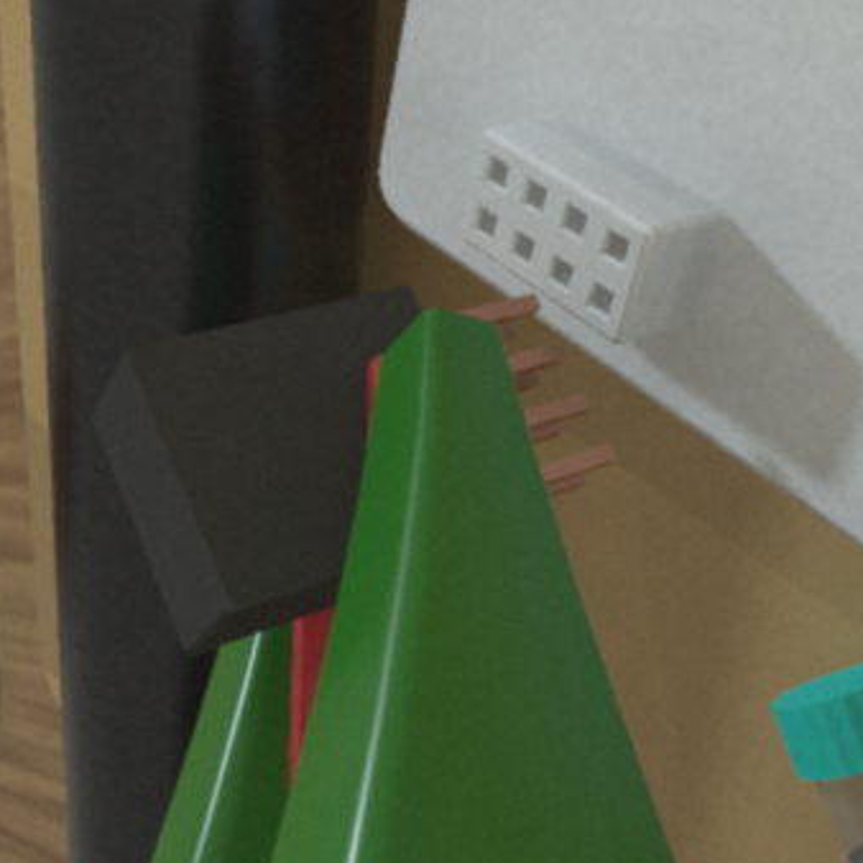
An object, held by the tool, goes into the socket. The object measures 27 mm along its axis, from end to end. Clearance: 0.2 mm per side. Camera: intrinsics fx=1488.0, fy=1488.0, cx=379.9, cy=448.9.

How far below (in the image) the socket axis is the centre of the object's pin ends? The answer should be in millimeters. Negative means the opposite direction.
9.4

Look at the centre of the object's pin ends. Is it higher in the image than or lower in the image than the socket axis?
Lower

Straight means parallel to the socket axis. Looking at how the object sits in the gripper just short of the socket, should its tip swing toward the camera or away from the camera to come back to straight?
Its tip should swing 6° away from the camera.

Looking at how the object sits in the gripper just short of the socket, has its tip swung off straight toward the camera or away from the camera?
Its tip has swung 6° toward the camera.

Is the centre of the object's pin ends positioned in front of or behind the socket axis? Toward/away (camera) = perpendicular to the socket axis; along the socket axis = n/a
Behind

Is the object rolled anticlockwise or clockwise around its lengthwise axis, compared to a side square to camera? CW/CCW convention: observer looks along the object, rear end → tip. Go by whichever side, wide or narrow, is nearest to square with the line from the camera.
Anticlockwise

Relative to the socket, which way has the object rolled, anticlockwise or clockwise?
Clockwise

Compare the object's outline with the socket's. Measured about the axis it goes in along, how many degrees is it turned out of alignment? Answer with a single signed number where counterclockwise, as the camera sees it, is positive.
-31 degrees
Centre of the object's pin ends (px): (556, 390)
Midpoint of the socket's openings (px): (547, 235)
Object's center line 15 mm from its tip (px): (352, 450)
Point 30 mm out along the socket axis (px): (113, 334)
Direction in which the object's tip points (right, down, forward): [0.84, -0.25, 0.49]
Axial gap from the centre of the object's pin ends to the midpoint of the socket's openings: 0.6 mm
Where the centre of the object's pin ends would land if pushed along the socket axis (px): (564, 388)
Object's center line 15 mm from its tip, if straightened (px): (368, 450)
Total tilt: 6 degrees
